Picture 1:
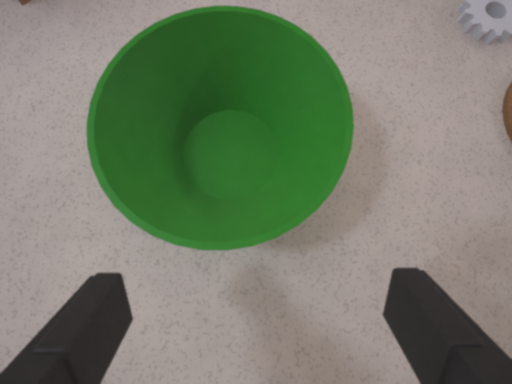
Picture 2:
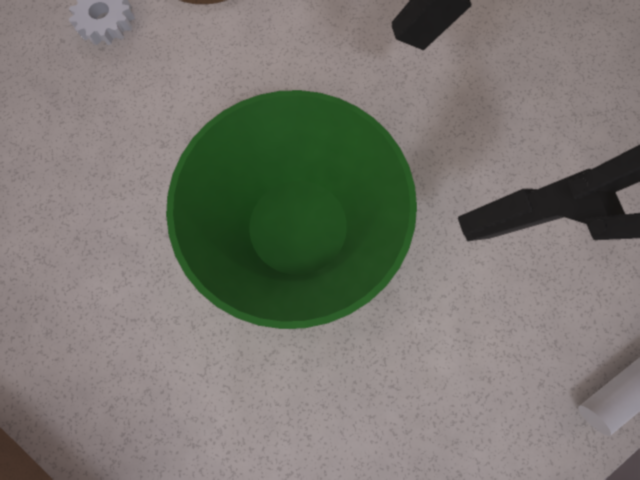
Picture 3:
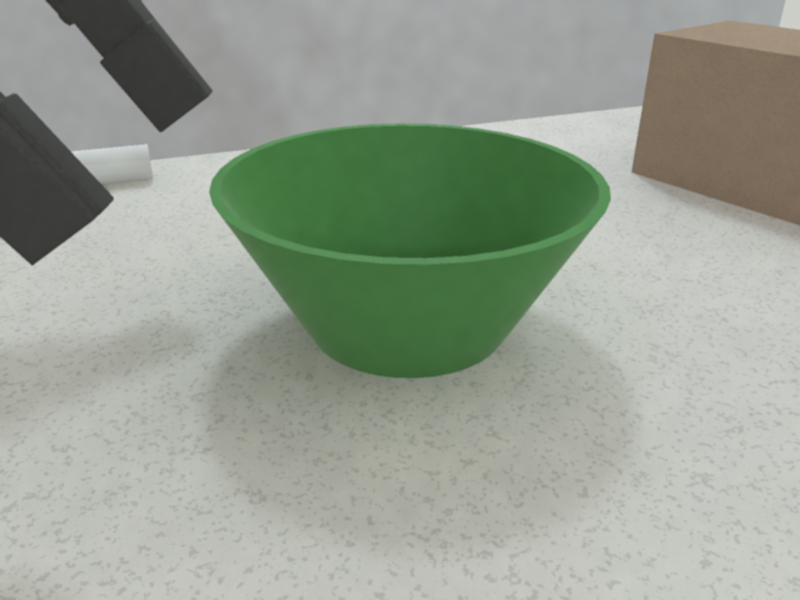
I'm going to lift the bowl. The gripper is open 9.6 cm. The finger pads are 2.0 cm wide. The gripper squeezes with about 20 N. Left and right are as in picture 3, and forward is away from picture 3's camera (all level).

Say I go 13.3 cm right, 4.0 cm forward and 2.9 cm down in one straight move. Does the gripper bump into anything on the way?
Yes
